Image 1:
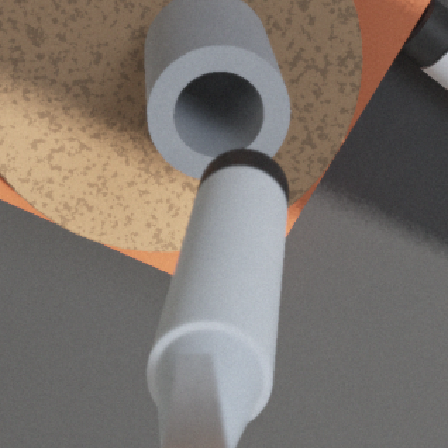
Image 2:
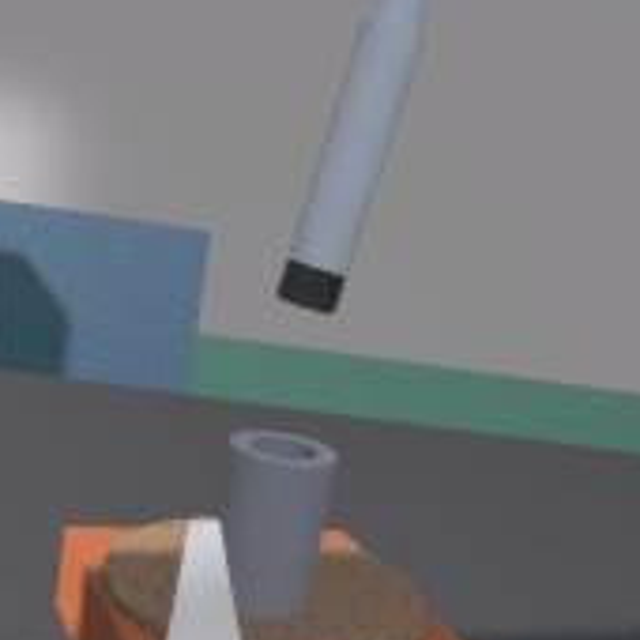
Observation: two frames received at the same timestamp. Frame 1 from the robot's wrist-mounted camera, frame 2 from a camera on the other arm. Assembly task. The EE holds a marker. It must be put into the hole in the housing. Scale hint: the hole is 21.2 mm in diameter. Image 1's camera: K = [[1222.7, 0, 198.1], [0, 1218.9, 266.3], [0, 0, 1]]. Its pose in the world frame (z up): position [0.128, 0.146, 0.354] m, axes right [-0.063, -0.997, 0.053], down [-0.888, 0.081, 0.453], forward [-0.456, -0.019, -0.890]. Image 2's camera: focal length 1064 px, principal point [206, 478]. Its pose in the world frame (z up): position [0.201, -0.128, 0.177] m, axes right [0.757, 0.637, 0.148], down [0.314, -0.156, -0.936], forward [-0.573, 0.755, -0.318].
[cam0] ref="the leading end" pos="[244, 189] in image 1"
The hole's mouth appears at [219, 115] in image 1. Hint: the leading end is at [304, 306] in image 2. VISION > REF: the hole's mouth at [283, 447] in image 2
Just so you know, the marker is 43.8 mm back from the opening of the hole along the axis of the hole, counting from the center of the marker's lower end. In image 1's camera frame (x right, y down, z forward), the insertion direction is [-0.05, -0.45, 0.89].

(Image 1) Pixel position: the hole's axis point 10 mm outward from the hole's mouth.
[222, 130]

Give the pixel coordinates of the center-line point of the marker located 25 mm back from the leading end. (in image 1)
[235, 236]

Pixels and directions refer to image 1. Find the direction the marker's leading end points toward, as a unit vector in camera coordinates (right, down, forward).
[0.10, -0.40, 0.91]

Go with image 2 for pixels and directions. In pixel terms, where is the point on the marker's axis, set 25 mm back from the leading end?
[331, 221]

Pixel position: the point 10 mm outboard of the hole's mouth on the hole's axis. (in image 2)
[289, 416]

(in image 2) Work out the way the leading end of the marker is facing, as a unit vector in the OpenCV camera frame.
[-0.29, 0.93, 0.24]

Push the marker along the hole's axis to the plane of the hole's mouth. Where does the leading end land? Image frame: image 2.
[278, 448]

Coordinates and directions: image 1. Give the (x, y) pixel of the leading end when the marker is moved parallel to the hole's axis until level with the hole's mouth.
[228, 115]

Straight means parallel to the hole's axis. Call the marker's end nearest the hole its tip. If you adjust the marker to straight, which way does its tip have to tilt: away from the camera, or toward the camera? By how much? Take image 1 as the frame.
Toward the camera, 4.9 degrees

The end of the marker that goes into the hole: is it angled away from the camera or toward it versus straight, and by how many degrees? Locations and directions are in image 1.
Away from the camera, 4.9°

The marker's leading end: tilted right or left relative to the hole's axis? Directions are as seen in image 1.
Right

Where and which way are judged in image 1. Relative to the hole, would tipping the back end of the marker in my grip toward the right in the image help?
Yes

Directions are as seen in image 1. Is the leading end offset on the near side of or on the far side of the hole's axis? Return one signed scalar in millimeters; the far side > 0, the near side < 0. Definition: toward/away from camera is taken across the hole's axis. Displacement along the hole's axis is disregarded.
0.5

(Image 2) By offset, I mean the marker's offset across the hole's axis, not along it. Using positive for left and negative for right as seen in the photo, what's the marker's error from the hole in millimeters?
+1.3 mm

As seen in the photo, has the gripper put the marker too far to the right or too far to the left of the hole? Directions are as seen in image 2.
It has put it too far to the left.
